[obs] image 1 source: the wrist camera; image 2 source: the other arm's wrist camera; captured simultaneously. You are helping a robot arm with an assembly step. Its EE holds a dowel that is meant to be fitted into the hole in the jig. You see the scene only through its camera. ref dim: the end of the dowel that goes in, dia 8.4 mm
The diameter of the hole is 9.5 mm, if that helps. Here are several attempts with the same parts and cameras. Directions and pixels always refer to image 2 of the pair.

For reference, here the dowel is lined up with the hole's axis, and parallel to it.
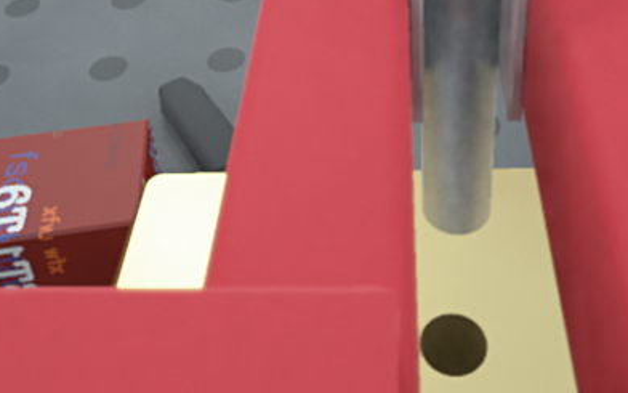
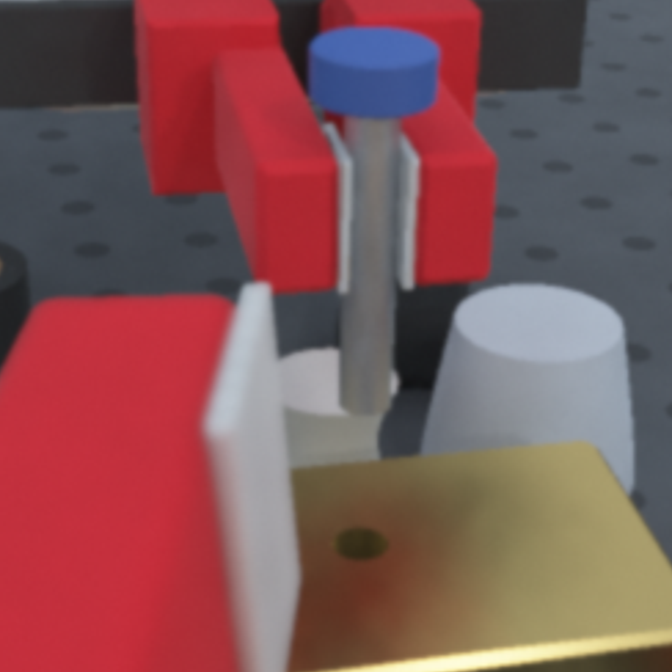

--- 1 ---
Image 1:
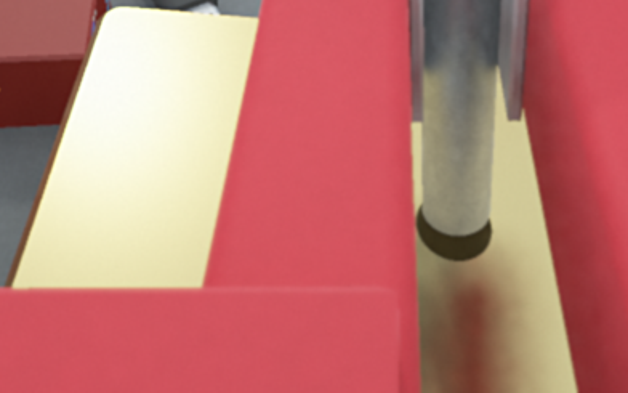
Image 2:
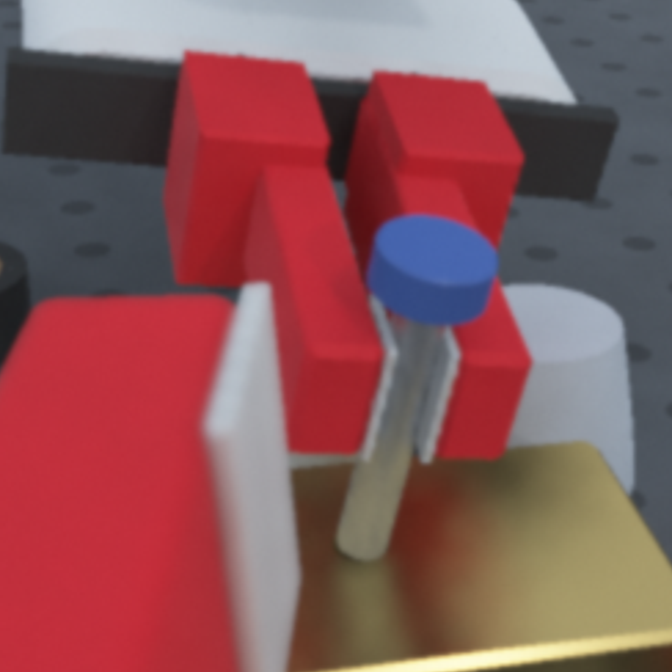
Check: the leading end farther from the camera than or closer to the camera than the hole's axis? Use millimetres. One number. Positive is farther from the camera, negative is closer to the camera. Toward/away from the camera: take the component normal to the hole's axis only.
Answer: -1.6
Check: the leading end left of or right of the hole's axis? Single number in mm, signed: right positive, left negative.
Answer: 0.2
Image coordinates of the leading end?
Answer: (361, 542)
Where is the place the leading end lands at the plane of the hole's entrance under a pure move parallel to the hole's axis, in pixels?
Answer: (361, 549)
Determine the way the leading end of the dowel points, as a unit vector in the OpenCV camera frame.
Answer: [-0.21, 0.80, 0.56]

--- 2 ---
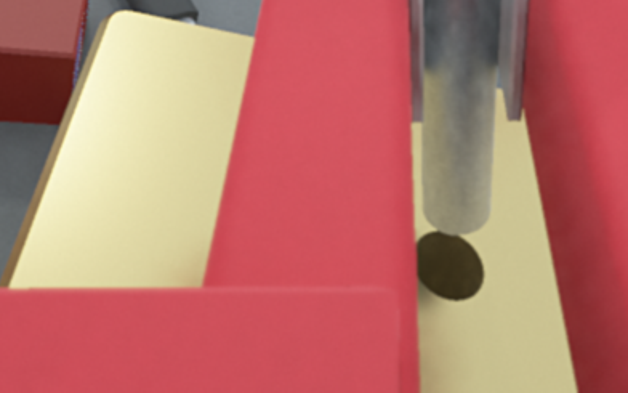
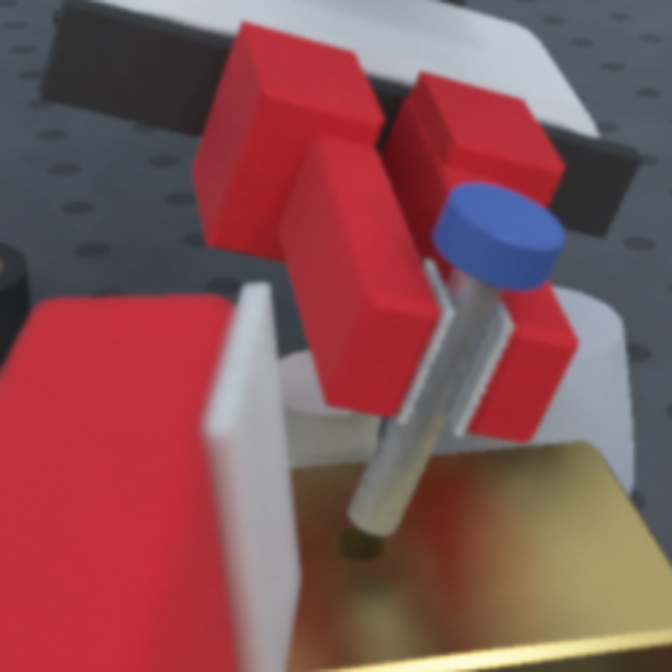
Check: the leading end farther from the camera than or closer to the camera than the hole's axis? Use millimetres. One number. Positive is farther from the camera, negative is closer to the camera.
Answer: -2.9
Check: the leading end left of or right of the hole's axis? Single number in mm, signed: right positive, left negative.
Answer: 1.9
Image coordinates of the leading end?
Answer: (372, 518)
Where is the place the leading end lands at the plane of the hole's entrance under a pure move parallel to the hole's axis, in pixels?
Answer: (371, 554)
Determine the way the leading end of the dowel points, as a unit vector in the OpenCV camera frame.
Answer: [-0.36, 0.81, 0.47]
